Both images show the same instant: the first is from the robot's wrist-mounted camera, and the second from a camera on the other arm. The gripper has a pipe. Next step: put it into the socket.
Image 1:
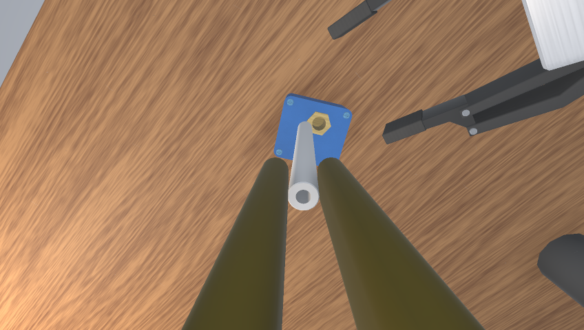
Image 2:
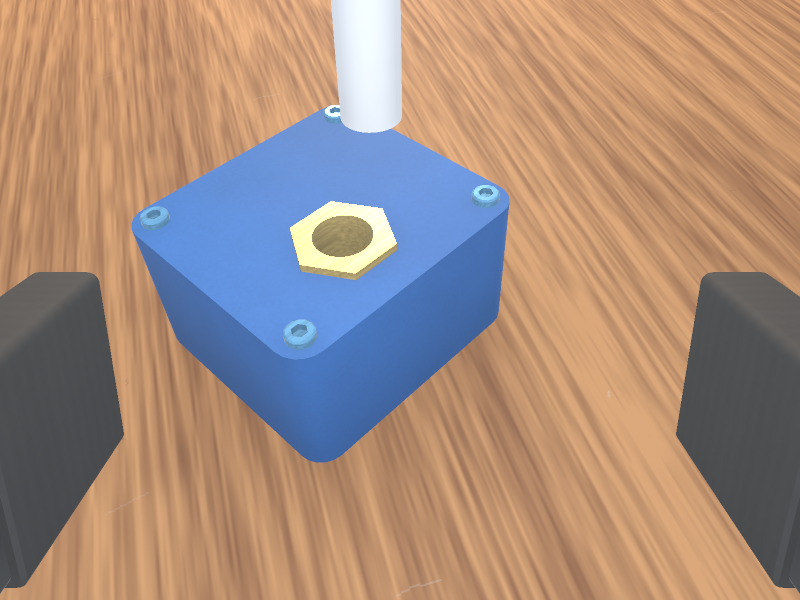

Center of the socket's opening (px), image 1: [319, 123]
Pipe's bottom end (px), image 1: [304, 128]
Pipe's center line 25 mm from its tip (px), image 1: [304, 134]
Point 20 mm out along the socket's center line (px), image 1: [321, 127]
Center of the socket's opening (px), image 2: [342, 235]
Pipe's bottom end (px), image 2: [371, 115]
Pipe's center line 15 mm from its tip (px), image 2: [367, 42]
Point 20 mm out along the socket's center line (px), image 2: [332, 155]
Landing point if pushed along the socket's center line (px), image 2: [377, 197]
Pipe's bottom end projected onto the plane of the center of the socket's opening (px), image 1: [304, 124]
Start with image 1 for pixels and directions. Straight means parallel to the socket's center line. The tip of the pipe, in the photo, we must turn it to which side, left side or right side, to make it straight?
left
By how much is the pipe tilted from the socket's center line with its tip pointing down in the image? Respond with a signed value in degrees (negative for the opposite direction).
0
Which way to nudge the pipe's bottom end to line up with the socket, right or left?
Right
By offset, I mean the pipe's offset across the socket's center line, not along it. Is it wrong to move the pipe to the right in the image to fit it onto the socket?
No
